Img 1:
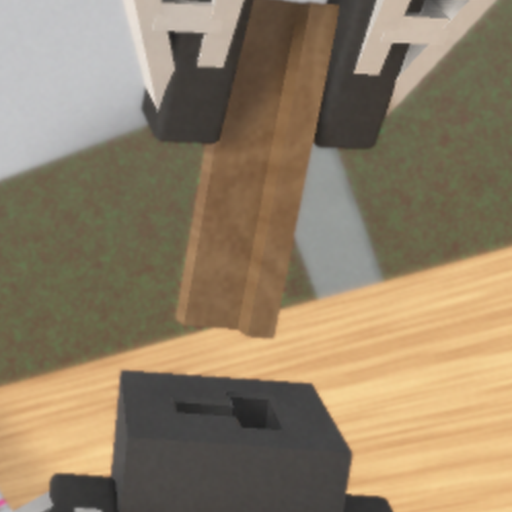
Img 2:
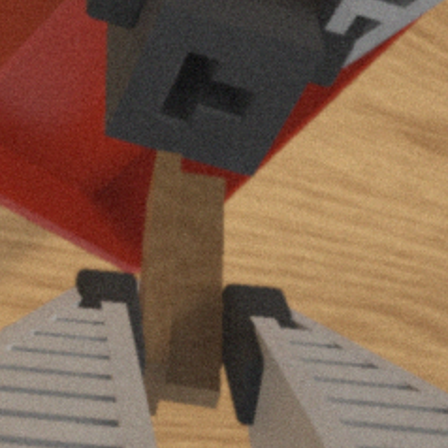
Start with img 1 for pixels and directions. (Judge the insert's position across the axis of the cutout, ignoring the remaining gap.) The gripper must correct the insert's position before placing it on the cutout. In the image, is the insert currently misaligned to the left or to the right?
To the left
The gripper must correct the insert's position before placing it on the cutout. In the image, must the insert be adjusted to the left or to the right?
To the right
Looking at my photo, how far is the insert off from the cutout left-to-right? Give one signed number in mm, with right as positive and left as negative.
-2 mm
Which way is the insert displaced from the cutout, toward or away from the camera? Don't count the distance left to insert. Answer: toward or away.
away
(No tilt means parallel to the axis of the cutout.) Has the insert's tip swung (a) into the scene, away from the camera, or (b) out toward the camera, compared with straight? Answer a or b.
b
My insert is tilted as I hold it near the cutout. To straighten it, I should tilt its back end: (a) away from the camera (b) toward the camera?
b
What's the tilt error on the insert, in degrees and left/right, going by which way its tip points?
3° left
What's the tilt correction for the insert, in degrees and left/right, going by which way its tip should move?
3° right
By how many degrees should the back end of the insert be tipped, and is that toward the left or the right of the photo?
3°, toward the left.
